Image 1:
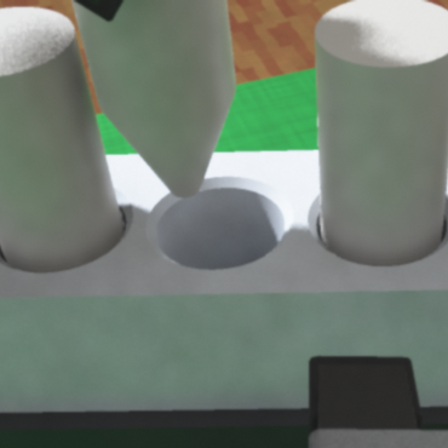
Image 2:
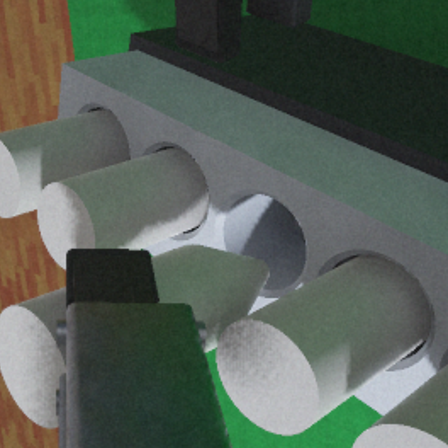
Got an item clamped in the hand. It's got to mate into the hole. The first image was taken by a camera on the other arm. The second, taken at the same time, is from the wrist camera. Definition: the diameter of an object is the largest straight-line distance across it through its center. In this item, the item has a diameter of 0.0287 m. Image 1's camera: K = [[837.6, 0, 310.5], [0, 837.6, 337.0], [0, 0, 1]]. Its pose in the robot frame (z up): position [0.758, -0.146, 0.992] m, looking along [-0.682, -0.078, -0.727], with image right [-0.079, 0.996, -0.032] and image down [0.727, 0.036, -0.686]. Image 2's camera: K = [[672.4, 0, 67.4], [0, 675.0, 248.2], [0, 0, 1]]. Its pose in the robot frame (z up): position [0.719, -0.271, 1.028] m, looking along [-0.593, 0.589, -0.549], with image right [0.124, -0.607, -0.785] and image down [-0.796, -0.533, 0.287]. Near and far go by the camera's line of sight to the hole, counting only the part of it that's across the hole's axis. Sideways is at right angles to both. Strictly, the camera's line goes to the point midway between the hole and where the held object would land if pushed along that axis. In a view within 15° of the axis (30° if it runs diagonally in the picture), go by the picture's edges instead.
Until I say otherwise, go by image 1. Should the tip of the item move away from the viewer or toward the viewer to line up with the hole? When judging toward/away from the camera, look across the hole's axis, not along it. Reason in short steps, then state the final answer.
Image 1: leading end at [185, 187], hole at [219, 220]
Image 2: leading end at [259, 270], hole at [258, 244]
Let g be the gap along the axis, d the offset away from image 1's camera, and s the offset to the right in image 1
s ≈ -6.7 mm
In image 1 it looks 8.4 mm out along the axis: 0.79 g + 0.62 d + 0.01 s = 8.4
In image 2 it looks 7.1 mm across the axis (down is positive): 0.79 d - 0.61 s = 7.1
Solving: g = 7.7 mm, d = 3.8 mm
Final answer: toward
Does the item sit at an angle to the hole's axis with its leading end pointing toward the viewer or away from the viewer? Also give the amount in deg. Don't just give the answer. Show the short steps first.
If it were straight, the item would be seen about 54° from end-on
It's seen about 51° from end-on
Its rear end leans 54 - 51 = 3° toward the viewer, so its leading end points away from the viewer
Final answer: 3° away
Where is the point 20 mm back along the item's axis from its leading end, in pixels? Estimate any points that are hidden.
[171, 114]
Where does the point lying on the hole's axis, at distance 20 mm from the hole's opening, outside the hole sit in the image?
[209, 148]
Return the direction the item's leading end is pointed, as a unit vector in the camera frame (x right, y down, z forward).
[0.03, 0.65, 0.76]
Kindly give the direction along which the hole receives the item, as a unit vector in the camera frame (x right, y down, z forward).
[0.03, 0.69, 0.73]
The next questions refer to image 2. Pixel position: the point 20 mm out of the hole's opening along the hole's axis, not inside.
[215, 264]
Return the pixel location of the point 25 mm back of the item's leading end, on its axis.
[203, 294]
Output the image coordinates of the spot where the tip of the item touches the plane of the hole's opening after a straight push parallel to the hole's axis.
[275, 262]
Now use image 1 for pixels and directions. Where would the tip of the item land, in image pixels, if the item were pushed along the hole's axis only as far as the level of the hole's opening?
[190, 214]
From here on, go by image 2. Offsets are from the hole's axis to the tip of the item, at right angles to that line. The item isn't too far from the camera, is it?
No, it isn't.
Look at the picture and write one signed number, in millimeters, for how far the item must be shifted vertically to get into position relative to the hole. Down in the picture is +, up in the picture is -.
-7.1 mm
